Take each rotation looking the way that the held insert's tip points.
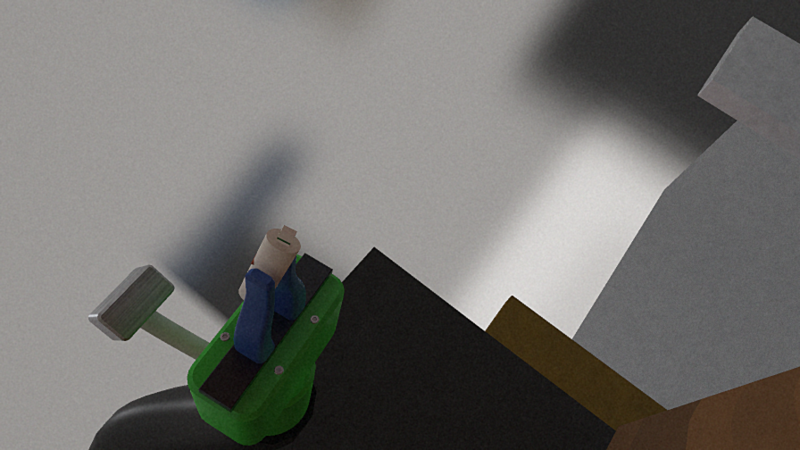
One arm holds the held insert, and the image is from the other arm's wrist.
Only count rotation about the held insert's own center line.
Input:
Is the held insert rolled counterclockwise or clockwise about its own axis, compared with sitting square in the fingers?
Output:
Clockwise

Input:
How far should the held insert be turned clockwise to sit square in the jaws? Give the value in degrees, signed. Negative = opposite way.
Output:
-11
